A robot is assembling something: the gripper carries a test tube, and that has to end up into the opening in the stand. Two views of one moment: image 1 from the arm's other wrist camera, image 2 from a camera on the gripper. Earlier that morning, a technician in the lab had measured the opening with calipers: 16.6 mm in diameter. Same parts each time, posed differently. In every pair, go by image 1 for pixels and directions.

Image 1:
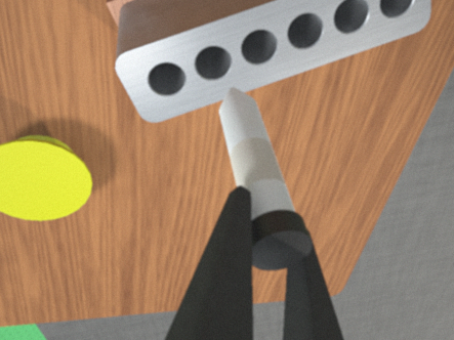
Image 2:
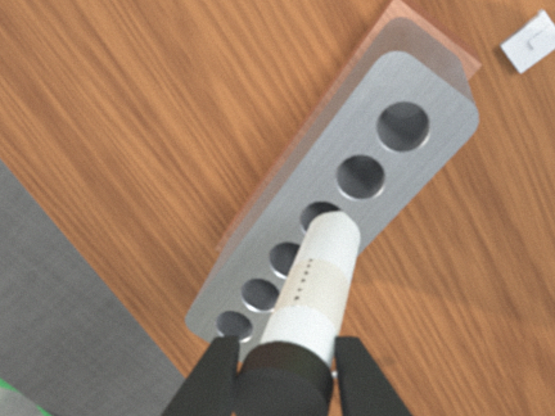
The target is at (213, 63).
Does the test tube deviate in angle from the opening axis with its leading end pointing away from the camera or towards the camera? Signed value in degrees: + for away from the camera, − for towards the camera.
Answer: -3.2
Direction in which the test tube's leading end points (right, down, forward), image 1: [-0.20, -0.66, 0.72]

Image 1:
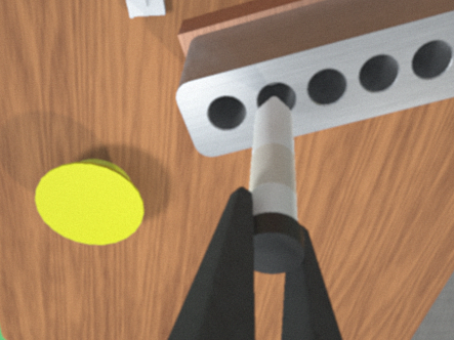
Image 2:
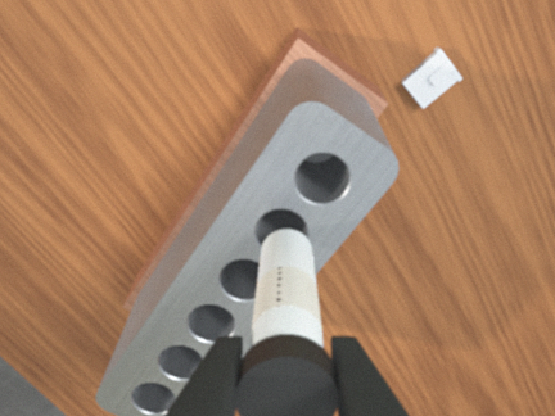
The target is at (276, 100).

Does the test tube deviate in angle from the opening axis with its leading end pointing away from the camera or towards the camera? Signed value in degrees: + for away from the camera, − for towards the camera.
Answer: -4.8
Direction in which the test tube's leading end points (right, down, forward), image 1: [0.04, -0.63, 0.78]

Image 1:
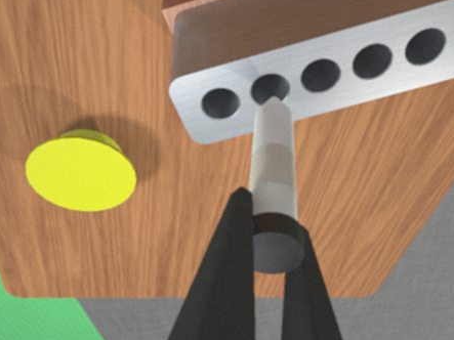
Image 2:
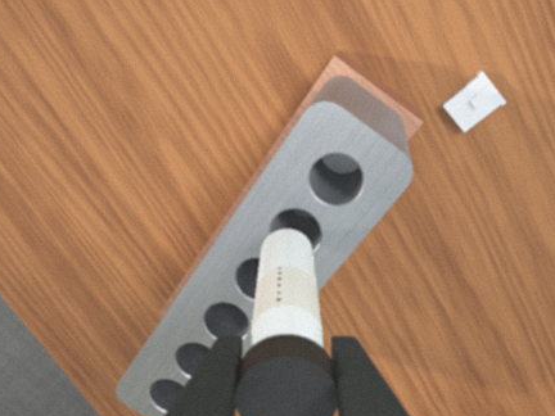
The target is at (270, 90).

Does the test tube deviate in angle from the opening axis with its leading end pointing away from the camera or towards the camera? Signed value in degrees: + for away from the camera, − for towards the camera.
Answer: 5.8
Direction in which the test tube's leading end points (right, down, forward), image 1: [0.04, -0.63, 0.78]

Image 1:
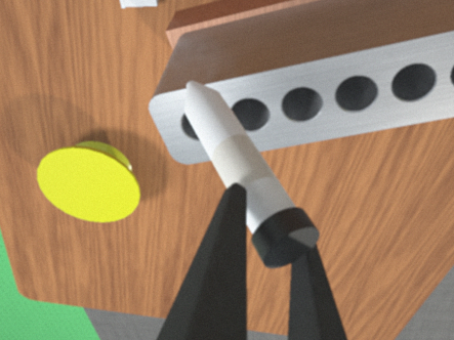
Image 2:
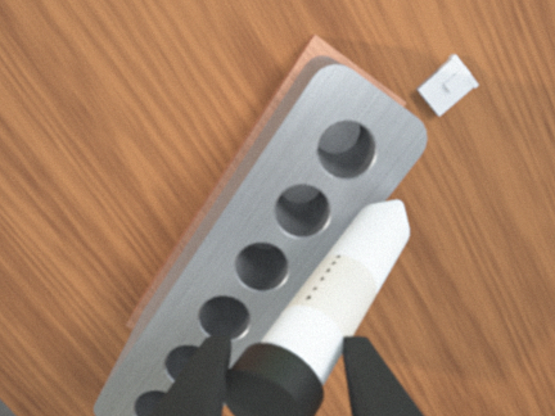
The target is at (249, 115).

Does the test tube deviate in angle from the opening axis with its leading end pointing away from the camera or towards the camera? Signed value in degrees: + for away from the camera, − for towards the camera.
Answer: -2.5
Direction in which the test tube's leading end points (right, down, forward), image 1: [-0.44, -0.67, 0.60]

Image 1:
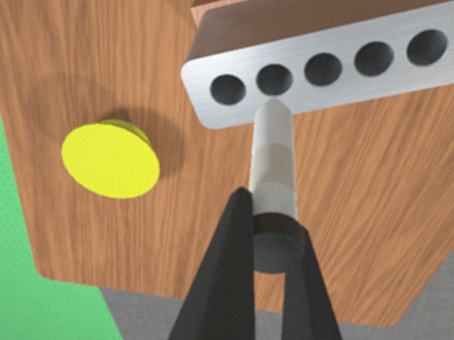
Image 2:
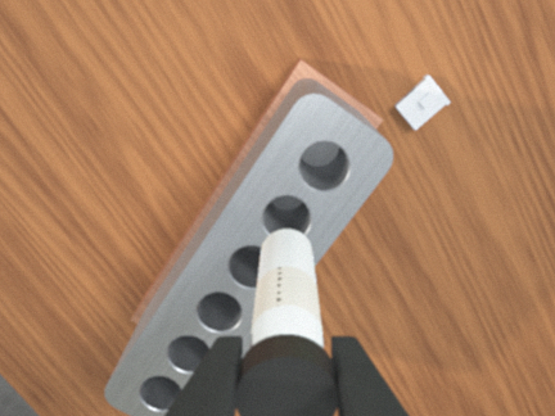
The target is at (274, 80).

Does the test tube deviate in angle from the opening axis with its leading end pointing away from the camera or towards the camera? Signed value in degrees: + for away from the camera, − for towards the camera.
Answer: 0.0
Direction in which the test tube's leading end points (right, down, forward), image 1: [0.04, -0.63, 0.78]
